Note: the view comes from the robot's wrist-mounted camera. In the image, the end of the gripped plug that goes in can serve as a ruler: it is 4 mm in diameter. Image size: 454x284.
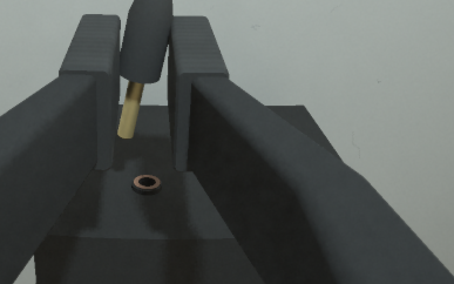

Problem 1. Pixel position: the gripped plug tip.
[124, 136]
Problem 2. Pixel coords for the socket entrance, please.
[147, 181]
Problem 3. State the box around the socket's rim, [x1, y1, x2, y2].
[138, 177, 155, 186]
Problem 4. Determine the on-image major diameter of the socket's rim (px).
18
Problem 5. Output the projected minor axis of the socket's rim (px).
9
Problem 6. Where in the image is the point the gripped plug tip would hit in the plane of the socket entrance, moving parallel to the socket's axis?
[123, 179]
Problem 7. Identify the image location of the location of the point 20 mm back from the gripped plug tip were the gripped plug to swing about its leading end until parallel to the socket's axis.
[126, 62]
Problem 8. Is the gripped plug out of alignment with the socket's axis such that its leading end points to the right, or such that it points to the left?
Left
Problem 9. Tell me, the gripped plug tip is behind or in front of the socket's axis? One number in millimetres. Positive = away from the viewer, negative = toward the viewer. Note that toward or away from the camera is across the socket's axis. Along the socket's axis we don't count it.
+1
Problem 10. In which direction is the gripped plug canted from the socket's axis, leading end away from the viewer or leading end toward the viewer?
Away
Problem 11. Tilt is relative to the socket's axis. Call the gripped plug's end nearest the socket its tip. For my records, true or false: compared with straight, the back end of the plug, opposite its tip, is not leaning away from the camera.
True
